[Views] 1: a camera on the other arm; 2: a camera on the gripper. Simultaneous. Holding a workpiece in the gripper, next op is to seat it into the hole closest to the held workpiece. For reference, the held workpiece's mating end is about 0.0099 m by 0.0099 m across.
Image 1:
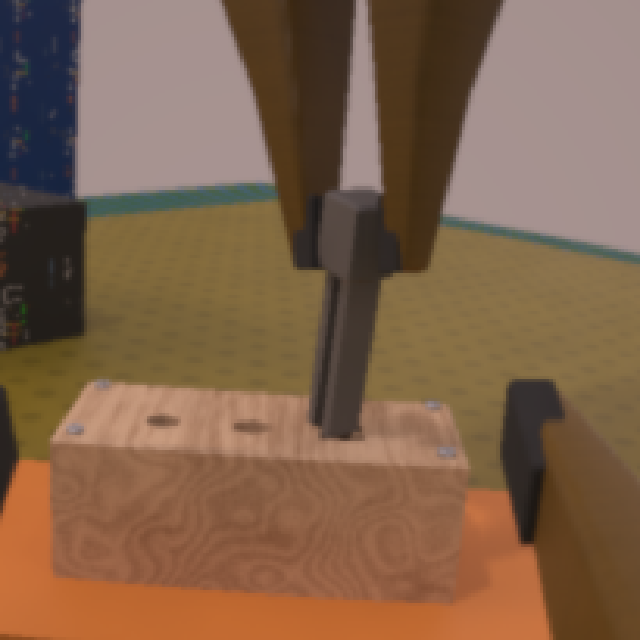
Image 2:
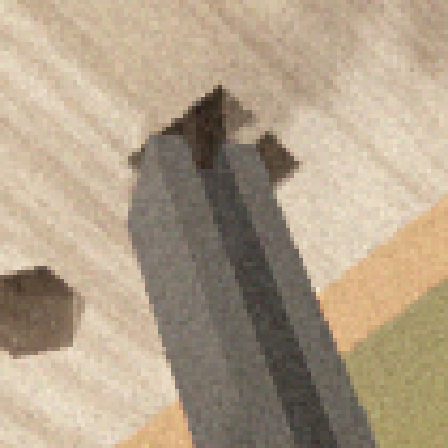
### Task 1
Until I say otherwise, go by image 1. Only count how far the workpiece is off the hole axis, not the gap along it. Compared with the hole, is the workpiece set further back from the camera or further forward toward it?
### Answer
Further back
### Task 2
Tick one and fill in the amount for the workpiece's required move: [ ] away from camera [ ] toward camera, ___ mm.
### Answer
Toward camera, 0.7 mm
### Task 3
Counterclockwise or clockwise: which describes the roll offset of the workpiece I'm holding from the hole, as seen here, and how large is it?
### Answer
Counterclockwise, 34°.
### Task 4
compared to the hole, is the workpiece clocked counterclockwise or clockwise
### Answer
counterclockwise
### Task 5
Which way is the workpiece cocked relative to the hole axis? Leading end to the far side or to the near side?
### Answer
Far side
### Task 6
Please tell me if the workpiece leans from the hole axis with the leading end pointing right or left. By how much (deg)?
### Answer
Left, 3°
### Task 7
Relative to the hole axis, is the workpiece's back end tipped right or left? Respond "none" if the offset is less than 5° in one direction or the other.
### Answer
none
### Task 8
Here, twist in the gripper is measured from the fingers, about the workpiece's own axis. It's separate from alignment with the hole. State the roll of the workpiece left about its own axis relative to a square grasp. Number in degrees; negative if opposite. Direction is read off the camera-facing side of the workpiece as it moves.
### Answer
19
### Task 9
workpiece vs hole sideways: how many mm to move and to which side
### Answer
2.5 mm, right
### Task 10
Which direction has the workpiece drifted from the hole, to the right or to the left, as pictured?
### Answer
It has drifted to the left.
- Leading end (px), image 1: (332, 427)
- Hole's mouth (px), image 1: (341, 432)
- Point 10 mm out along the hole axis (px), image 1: (344, 396)
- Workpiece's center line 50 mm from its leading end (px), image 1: (357, 250)
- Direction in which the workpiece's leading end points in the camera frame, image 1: [-0.10, 0.91, 0.40]
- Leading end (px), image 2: (189, 181)
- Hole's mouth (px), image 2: (214, 164)
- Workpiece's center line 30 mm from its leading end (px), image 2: (264, 394)
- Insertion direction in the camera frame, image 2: [-0.13, -0.59, 0.80]
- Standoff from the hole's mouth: 1.1 mm
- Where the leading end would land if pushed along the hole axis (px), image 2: (188, 175)
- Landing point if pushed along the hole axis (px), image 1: (332, 430)
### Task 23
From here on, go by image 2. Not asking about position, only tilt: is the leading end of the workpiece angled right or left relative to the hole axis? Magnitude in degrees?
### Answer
Left, 8°
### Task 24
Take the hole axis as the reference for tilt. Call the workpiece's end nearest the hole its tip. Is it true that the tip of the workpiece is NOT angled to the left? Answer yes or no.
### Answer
no
